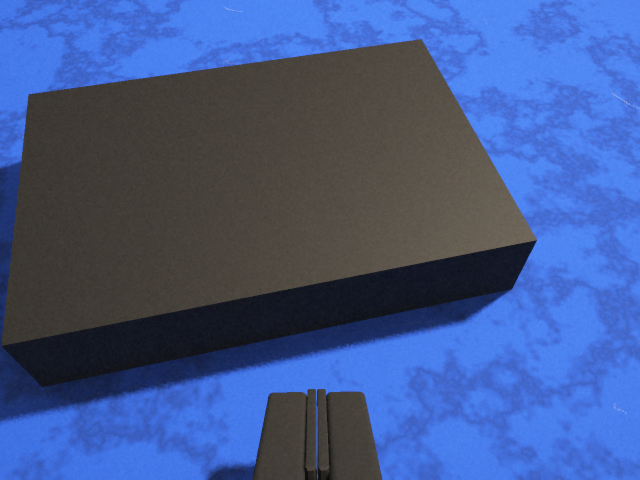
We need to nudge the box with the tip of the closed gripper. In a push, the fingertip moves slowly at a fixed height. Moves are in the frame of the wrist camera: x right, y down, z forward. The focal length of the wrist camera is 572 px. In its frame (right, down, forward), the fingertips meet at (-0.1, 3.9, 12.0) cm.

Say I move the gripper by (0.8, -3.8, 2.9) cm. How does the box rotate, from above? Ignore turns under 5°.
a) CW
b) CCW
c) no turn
b
